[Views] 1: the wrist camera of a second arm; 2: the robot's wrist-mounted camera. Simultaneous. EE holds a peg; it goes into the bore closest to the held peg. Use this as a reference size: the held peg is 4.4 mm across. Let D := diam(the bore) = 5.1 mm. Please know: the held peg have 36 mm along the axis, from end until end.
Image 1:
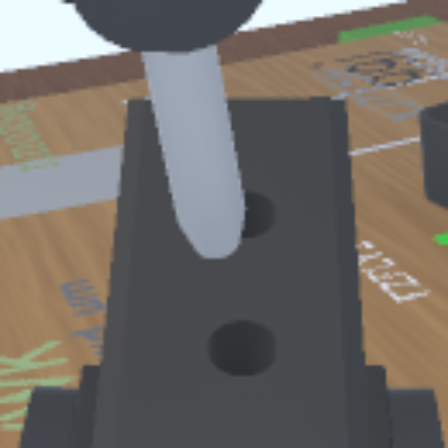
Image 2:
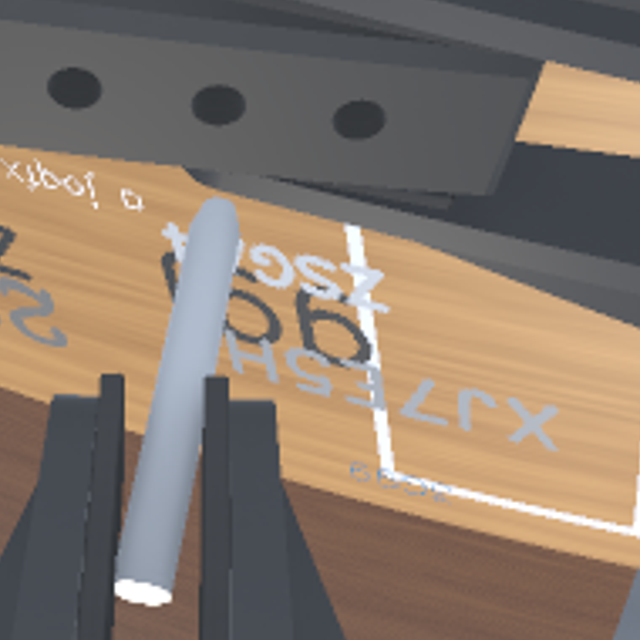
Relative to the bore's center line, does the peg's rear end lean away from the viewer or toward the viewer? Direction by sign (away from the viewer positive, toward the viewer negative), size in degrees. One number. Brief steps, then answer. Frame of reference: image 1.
Tip at (217, 244)
10 mm back along its center line: (193, 120)
If it were straight, that would be at (215, 132)
The difference has a component of 14.9 px away from the viewer
At about 11.09 px/mm, that's 14.9 / 11.09 = 1.3 mm
Its rear end leans asin(1.3 / 10) = 7° that way, so its tip points toward the viewer
Final answer: +7
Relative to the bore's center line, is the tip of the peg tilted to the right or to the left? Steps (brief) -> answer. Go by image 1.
Tip at (217, 244)
10 mm back along its center line: (193, 120)
If it were straight, that would be at (215, 132)
The difference has a component of 22.3 px to the left
At about 16.49 px/mm, that's 22.3 / 16.49 = 1.4 mm
Its rear end leans asin(1.4 / 10) = 8° that way, so its tip points to the right
Final answer: right
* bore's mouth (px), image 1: (242, 348)
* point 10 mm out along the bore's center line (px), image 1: (242, 254)
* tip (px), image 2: (219, 207)
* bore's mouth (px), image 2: (218, 105)
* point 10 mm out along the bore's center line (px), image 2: (218, 182)
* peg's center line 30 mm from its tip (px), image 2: (155, 520)
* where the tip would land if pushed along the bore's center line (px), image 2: (219, 118)
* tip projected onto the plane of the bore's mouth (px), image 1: (219, 351)
